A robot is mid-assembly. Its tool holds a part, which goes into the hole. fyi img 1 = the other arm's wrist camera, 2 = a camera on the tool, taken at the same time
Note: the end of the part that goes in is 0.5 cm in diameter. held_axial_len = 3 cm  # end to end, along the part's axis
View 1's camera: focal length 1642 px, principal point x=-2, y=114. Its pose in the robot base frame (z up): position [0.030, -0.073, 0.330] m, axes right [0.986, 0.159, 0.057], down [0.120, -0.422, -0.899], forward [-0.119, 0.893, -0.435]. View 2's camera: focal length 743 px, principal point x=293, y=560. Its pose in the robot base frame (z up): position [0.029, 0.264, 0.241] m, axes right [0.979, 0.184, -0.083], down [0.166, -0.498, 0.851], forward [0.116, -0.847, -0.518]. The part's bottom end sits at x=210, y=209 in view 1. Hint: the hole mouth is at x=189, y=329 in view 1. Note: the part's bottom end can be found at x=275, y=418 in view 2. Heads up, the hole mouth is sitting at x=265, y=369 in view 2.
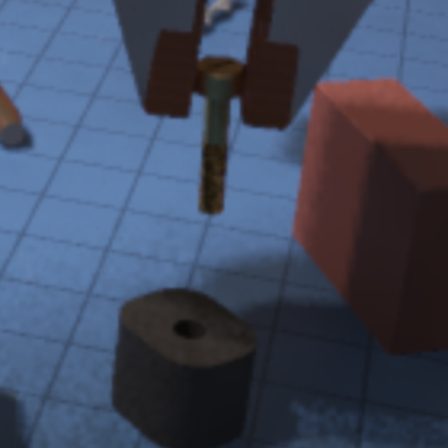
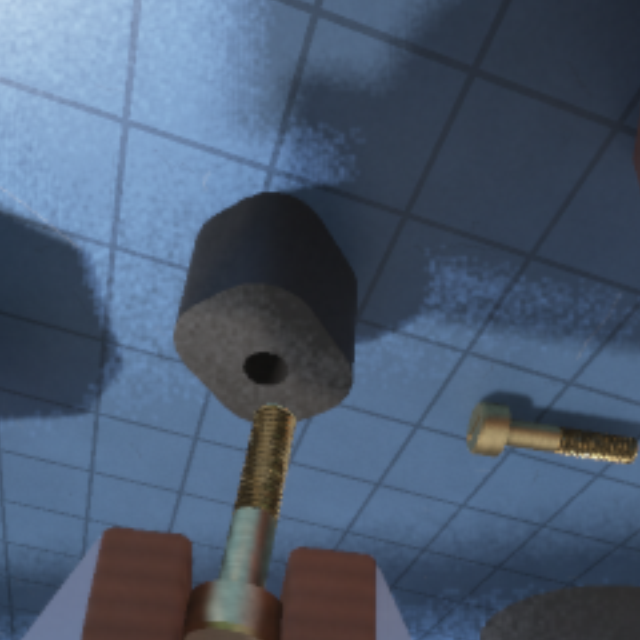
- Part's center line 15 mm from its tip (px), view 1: x=215, y=137
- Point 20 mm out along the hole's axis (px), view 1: x=201, y=236
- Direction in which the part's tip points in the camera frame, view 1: [0.00, 0.90, 0.43]
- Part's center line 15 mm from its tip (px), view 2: x=253, y=524
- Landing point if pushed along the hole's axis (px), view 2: x=289, y=305
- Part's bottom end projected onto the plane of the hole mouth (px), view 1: x=199, y=297
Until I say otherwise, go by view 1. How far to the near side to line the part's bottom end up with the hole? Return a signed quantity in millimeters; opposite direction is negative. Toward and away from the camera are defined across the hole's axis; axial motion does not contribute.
11.8
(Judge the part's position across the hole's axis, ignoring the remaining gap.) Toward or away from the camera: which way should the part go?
Toward the camera
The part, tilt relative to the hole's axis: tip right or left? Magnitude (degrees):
3° right
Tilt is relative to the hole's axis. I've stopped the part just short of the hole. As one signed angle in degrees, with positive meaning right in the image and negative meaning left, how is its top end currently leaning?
-3°
